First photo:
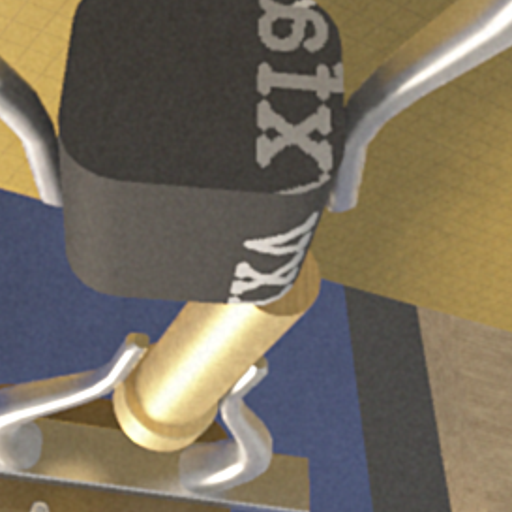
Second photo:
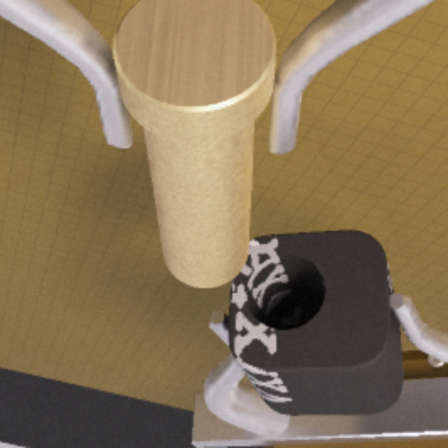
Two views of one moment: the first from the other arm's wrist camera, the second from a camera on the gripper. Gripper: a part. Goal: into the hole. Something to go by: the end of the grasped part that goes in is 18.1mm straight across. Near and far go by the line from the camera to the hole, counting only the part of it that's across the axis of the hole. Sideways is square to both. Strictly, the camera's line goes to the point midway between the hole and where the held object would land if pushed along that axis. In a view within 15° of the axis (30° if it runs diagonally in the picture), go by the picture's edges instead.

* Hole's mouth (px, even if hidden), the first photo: [218, 199]
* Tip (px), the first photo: [274, 270]
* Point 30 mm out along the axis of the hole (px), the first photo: [202, 282]
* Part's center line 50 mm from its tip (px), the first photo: [188, 370]
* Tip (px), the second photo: [205, 247]
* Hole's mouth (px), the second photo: [285, 291]
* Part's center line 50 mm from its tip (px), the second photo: [198, 119]
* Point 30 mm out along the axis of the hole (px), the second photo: [257, 231]
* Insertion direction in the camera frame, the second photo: [0.26, 0.56, 0.78]
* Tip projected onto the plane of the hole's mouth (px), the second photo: [232, 292]
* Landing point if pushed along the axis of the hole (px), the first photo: [296, 204]
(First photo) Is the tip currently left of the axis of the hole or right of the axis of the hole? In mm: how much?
Right, 12.2 mm
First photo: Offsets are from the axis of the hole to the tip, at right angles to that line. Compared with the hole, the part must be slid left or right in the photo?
Left
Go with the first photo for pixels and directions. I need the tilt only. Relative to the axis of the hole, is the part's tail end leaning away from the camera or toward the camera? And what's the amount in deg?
Toward, 4.6 deg
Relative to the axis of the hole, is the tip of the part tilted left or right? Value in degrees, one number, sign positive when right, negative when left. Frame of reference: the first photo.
13.2
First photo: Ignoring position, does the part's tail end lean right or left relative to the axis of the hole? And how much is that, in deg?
Left, 13.2 deg
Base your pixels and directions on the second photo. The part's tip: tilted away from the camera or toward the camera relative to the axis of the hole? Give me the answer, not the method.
Away
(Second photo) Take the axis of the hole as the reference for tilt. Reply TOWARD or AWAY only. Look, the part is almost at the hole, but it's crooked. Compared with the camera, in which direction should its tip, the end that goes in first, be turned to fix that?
TOWARD
